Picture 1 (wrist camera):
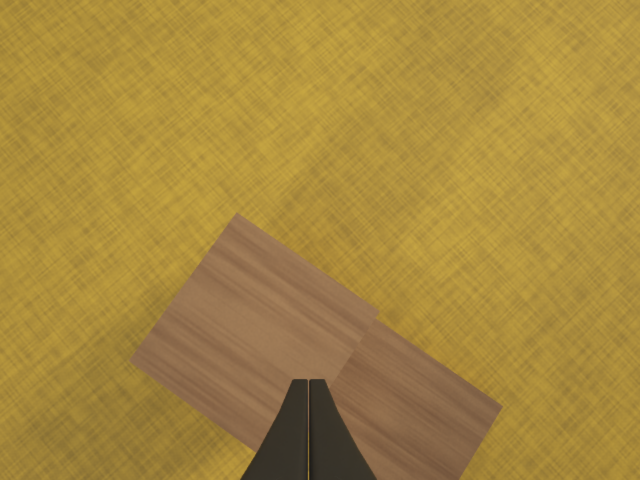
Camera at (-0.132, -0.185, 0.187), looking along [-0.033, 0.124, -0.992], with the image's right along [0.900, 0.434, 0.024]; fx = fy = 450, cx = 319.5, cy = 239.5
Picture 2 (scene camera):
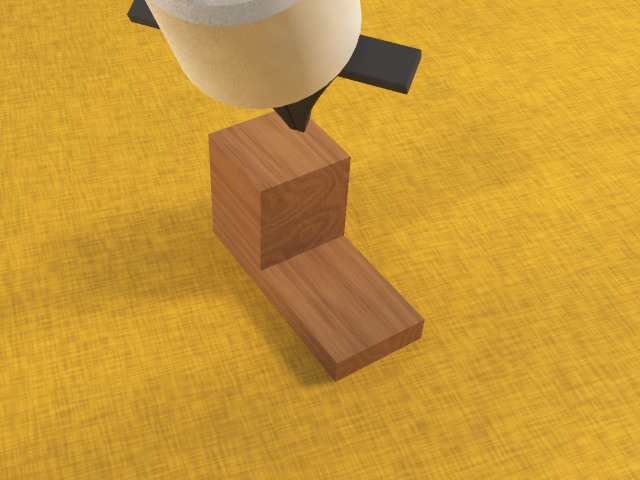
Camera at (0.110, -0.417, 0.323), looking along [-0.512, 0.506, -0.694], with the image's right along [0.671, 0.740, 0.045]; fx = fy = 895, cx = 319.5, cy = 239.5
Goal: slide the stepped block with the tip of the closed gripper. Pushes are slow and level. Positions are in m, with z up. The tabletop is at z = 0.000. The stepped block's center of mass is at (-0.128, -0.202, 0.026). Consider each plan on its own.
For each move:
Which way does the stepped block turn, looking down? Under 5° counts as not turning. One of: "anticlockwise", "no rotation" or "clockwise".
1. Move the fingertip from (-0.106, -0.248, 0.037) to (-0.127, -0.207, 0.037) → clockwise
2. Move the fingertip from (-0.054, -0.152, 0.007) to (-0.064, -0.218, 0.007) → clockwise
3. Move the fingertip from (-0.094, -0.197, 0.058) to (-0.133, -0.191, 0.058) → anticlockwise
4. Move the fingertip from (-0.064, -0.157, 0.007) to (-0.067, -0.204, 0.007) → clockwise
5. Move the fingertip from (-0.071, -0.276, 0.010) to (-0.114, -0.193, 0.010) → anticlockwise
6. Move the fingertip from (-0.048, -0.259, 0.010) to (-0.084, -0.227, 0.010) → anticlockwise
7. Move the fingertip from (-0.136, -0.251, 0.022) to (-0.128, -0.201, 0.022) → no rotation
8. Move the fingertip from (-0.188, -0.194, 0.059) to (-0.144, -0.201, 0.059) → no rotation
